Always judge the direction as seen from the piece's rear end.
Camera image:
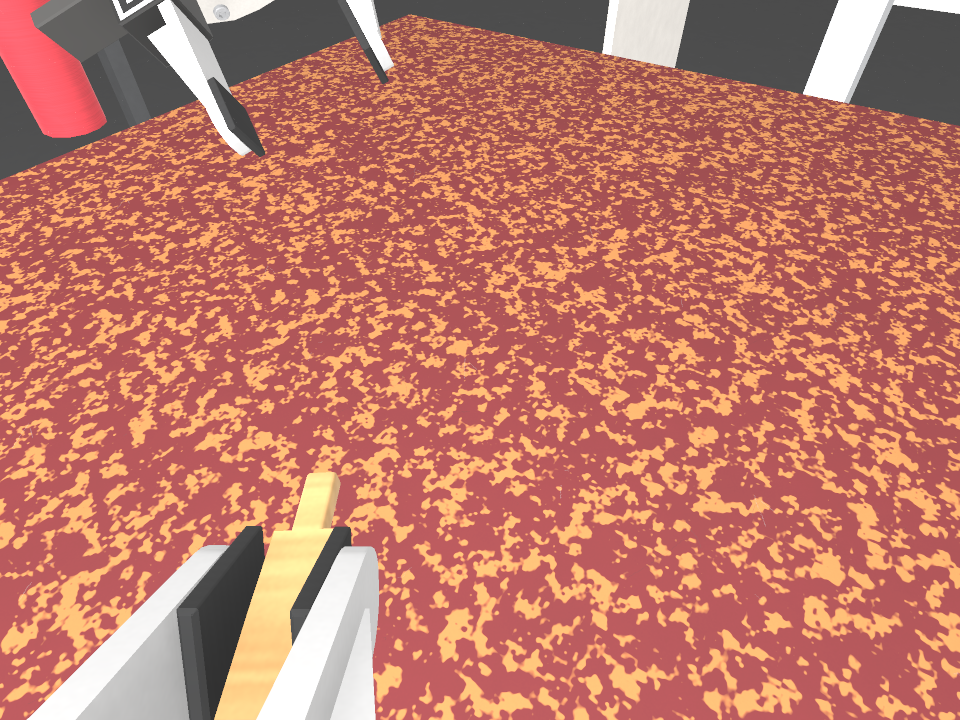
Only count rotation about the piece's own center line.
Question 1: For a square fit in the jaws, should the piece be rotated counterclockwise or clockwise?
clockwise

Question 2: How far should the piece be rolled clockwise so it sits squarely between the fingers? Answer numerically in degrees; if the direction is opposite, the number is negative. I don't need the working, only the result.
6
